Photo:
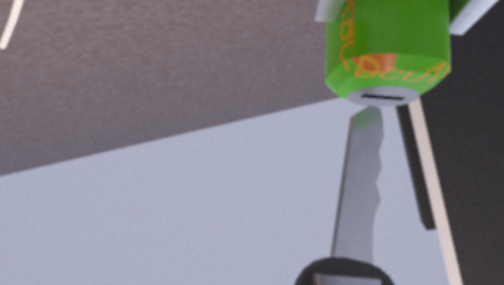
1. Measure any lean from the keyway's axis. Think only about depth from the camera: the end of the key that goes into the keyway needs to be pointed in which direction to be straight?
Toward the camera
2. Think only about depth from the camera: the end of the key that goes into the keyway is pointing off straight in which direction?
Away from the camera
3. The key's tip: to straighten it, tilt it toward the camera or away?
Toward, by 7.7°.
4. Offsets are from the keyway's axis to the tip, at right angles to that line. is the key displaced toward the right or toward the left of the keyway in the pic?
toward the left
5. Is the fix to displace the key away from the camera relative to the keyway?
No
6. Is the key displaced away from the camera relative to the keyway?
Yes
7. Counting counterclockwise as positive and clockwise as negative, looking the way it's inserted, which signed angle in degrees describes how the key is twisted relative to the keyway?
-8.5°
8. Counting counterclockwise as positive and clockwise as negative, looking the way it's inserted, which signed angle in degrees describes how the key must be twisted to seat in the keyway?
8.5°
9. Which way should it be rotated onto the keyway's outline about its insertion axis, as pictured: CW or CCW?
CCW
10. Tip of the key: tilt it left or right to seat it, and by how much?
Left by 6.6°
